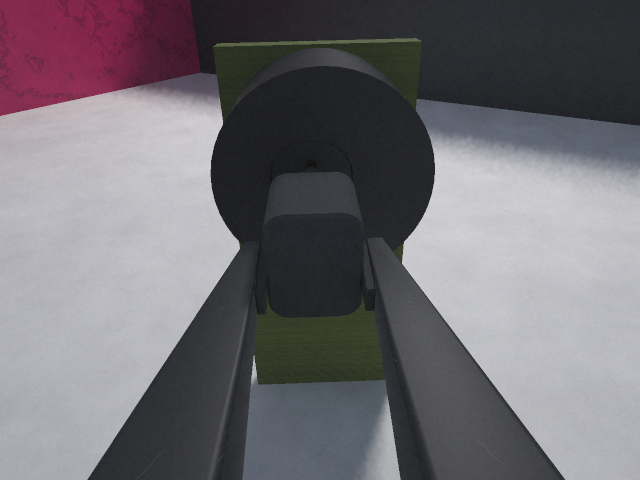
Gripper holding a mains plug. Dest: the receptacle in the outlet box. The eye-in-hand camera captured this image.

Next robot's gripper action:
It's lined up and straight, so push it straight in.
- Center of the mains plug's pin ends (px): [312, 197]
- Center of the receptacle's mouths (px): [311, 190]
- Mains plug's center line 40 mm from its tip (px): [314, 259]
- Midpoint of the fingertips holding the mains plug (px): [313, 247]
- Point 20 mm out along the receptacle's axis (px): [312, 215]
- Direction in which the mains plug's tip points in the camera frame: [-0.03, -0.51, 0.86]
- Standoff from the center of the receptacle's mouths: 6 mm
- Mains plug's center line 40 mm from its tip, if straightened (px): [314, 259]
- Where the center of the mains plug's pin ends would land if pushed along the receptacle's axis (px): [311, 190]
